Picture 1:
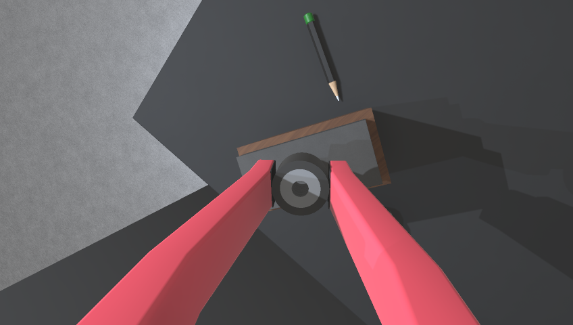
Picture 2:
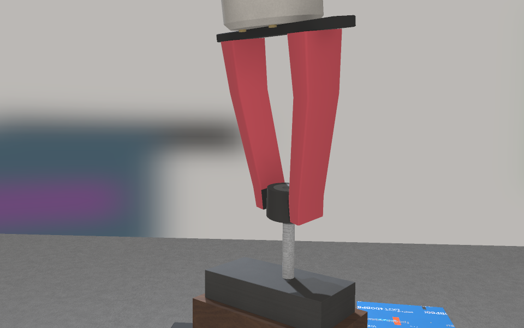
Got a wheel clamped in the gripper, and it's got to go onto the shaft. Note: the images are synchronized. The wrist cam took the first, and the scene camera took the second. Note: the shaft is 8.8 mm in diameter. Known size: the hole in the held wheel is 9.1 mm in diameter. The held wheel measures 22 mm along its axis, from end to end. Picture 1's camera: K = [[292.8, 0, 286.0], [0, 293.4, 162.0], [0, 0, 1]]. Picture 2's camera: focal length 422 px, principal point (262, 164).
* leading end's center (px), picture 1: (302, 177)
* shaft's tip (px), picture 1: (306, 175)
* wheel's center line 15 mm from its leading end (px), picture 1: (300, 184)
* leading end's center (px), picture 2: (287, 216)
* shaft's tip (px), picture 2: (288, 223)
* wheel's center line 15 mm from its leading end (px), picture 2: (288, 196)
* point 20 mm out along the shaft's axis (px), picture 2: (289, 195)
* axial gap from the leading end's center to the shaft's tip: 4.5 mm
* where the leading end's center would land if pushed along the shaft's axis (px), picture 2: (287, 222)
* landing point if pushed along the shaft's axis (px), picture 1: (303, 175)
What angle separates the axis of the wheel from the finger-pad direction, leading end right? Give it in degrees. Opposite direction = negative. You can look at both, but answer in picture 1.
0.0
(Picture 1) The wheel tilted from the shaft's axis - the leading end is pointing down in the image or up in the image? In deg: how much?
3.5° up
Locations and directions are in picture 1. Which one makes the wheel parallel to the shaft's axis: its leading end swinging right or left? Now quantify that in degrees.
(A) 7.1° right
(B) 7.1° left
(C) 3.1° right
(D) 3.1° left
A
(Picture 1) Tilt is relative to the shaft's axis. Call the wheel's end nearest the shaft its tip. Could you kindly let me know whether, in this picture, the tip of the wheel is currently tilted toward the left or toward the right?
The tip is tilted toward the left.
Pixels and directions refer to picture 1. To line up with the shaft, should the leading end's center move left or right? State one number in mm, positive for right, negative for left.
+1.9
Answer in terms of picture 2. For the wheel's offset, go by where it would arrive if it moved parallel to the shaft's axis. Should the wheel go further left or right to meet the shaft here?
right
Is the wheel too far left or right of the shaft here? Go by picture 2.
left
